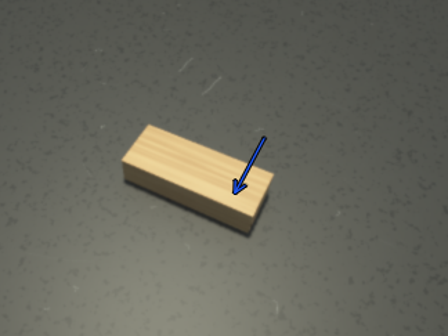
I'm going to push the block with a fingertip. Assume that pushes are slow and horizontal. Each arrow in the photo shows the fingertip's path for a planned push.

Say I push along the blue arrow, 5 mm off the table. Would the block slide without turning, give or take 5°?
No
